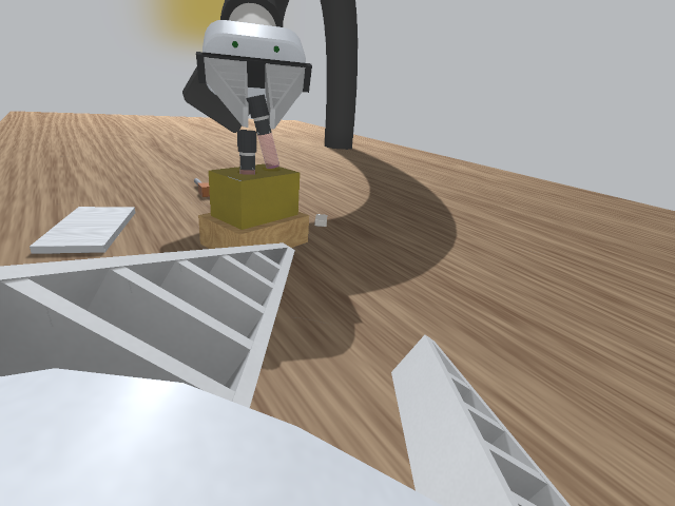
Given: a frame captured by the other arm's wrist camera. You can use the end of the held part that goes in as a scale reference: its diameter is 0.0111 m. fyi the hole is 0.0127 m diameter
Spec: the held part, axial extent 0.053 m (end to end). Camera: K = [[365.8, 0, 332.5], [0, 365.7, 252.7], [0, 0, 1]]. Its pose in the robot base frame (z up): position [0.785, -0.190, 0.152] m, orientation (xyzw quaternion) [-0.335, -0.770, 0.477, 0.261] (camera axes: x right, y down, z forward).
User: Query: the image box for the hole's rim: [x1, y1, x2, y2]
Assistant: [263, 167, 279, 171]
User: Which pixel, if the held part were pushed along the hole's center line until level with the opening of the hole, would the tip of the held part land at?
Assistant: (273, 168)
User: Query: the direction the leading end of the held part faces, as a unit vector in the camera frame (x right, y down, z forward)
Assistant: [0.18, 0.88, 0.44]
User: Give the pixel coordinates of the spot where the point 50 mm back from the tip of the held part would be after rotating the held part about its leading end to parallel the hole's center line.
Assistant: (274, 99)
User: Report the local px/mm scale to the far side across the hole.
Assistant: 0.3
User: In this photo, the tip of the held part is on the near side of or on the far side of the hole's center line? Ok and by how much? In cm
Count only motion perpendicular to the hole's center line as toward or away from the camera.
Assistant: Can't tell exactly from this view: somewhere between 0.10 cm to the near side and 1.60 cm to the far side. I'd look again from closer, or from another side.
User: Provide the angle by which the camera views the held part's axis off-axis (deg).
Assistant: 79 degrees
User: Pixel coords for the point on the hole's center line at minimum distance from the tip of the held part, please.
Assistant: (271, 167)
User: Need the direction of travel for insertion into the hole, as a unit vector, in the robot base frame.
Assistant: [0.00, 0.00, -1.00]
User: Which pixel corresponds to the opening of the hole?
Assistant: (271, 169)
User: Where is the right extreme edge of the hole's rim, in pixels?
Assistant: (279, 169)
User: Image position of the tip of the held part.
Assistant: (273, 166)
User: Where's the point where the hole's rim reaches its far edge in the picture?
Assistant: (271, 167)
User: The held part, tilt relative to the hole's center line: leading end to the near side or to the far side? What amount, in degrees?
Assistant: 0 degrees
